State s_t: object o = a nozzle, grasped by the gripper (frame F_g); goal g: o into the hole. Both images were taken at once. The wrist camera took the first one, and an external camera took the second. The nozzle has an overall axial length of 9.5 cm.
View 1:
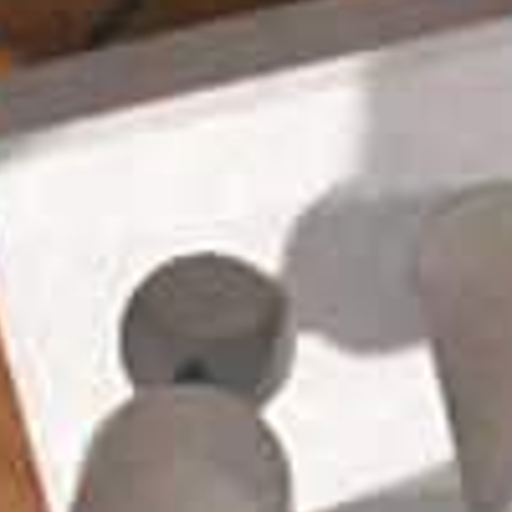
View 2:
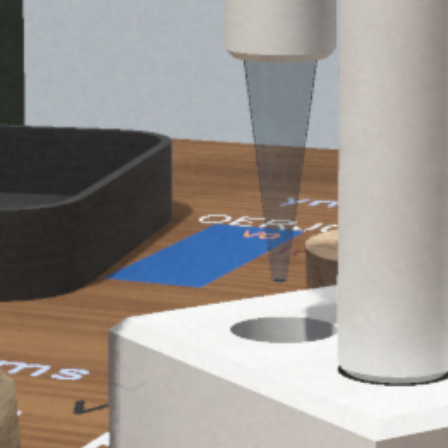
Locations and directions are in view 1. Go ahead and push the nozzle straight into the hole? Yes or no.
Yes. It's lined up and straight, so push it straight in.
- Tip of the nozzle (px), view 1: (194, 369)
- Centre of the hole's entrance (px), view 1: (207, 341)
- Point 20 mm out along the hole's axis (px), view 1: (202, 415)
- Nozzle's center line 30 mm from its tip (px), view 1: (184, 495)
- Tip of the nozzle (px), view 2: (279, 280)
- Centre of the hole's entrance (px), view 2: (283, 329)
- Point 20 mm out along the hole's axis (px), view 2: (284, 170)
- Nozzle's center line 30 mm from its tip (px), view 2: (280, 37)
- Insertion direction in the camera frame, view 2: [0.00, 0.99, 0.16]
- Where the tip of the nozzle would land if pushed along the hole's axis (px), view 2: (279, 331)
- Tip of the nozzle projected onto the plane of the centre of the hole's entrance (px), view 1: (196, 347)
